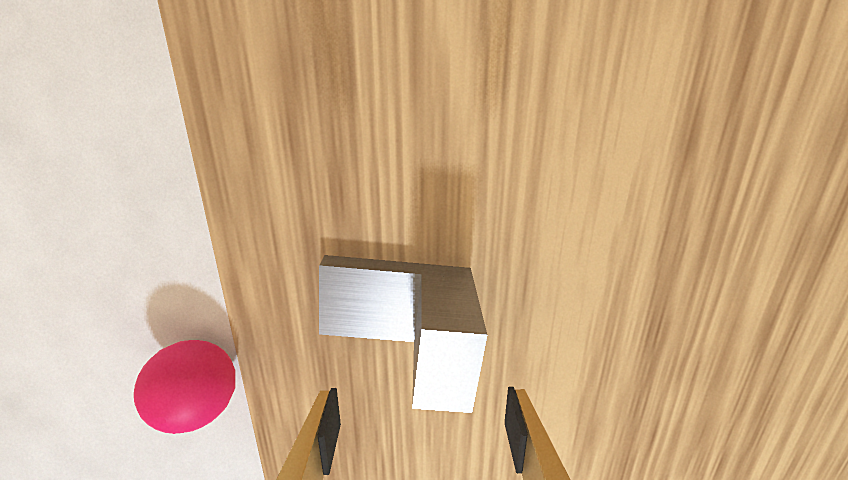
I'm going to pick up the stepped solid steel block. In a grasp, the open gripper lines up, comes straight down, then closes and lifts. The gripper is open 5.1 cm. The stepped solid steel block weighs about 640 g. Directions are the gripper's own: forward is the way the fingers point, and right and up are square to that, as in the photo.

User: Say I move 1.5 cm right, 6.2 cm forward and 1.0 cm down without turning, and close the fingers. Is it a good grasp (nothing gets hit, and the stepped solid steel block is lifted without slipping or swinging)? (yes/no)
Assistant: yes

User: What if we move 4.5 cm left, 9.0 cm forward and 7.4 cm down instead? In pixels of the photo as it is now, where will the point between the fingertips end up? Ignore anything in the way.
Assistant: (345, 383)

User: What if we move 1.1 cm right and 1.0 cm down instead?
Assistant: (456, 429)

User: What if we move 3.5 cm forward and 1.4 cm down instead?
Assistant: (422, 363)

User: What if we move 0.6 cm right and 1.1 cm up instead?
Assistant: (444, 375)

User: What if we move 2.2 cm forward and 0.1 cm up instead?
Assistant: (422, 355)

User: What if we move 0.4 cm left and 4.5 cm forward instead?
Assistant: (412, 319)
